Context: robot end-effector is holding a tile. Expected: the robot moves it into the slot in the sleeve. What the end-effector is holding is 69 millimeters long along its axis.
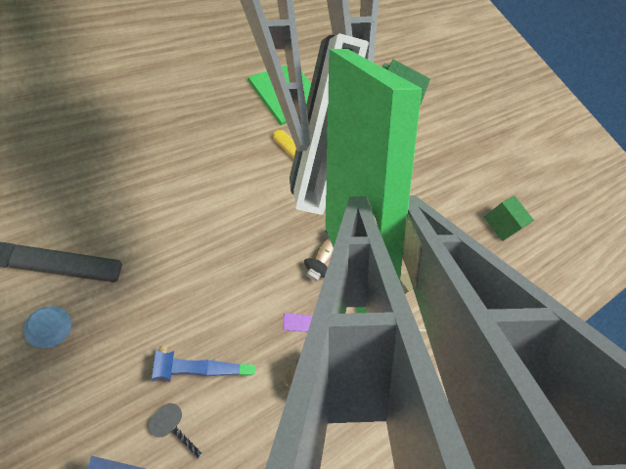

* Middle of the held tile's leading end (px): x=335, y=145
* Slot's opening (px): x=330, y=129
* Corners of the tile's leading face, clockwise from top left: x=328, y=48, x=347, y=48, x=340, y=226, x=325, y=226
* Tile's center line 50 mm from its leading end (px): x=371, y=202
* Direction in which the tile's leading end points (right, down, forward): [-0.15, -0.46, 0.87]
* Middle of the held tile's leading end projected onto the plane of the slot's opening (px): x=328, y=136
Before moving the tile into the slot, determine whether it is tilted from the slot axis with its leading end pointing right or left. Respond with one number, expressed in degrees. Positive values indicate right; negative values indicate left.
-4
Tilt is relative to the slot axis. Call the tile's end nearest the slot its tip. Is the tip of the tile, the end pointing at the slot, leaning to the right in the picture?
No
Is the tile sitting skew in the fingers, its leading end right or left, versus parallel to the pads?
Left
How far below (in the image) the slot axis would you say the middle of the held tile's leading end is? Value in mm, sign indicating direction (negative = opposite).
2.7
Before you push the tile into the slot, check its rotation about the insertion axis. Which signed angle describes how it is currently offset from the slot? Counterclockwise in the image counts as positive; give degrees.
+14°
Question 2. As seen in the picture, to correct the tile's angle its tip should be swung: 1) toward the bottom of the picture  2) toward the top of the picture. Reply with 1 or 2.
1
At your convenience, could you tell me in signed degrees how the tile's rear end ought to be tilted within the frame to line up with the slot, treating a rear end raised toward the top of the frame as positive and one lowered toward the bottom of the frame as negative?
+8°
